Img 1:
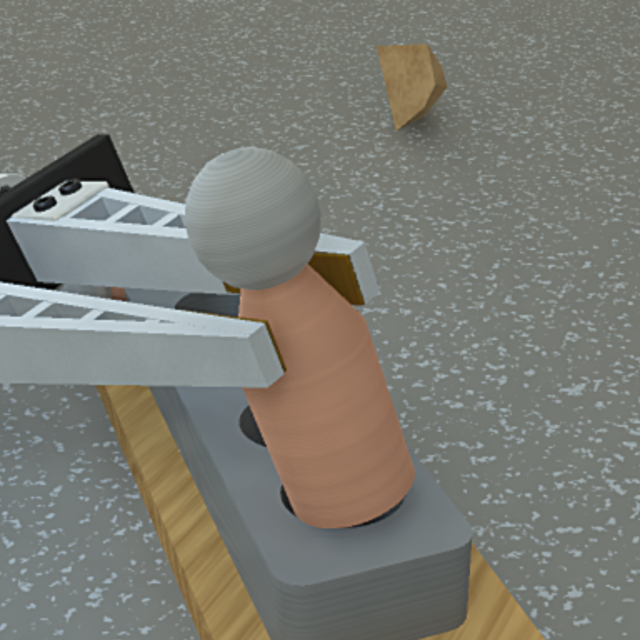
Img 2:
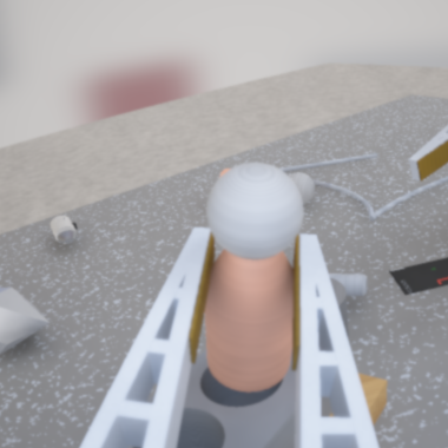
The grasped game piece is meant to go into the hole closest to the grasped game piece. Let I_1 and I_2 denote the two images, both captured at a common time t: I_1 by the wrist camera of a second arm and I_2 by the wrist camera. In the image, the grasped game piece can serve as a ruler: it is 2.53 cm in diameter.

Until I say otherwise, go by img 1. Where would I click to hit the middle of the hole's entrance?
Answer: [343, 490]
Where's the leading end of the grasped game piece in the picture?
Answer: [354, 489]
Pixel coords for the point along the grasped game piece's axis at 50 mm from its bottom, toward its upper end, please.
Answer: [267, 257]
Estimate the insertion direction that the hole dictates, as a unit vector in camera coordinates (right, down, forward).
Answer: [0.00, 0.76, 0.65]
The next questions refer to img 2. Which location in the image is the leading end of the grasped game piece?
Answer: [248, 358]
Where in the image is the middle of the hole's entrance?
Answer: [241, 377]
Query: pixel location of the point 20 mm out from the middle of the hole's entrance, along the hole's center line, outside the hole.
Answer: [231, 326]
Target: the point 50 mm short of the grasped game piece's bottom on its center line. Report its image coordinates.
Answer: [254, 233]
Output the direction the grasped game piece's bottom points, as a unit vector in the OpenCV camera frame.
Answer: [-0.03, 0.87, 0.50]
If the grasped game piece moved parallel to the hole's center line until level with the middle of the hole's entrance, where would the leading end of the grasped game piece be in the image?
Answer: [250, 367]
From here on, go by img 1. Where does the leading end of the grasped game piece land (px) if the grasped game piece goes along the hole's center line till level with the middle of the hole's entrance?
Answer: [354, 504]
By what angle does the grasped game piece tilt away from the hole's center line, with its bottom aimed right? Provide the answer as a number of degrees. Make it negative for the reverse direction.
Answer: +16.4
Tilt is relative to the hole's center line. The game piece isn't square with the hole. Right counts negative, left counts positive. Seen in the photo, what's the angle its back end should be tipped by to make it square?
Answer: -16.4°
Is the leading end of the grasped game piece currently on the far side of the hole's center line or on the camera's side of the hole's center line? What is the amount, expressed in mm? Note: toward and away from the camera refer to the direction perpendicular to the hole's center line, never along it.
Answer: Camera's side, 4.8 mm
